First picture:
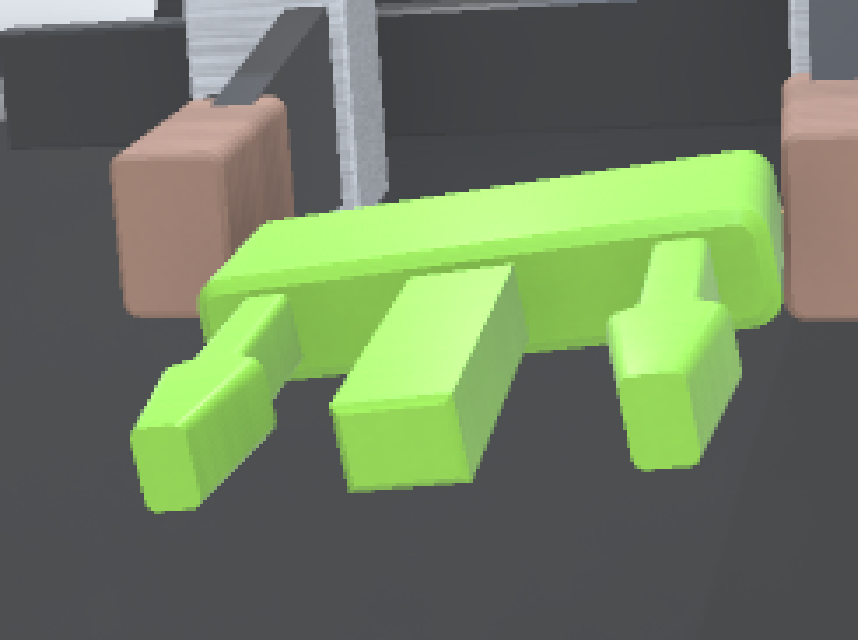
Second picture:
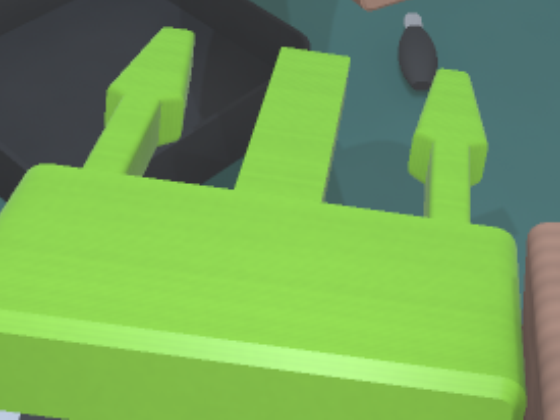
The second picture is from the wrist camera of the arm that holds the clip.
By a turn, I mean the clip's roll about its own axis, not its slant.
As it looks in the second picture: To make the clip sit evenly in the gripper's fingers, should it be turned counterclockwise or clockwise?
Counterclockwise
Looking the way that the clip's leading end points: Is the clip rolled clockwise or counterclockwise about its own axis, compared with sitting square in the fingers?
Clockwise
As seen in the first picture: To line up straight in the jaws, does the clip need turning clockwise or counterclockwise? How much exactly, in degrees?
8° clockwise
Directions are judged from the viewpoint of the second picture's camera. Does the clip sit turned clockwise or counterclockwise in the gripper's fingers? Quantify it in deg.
8° clockwise
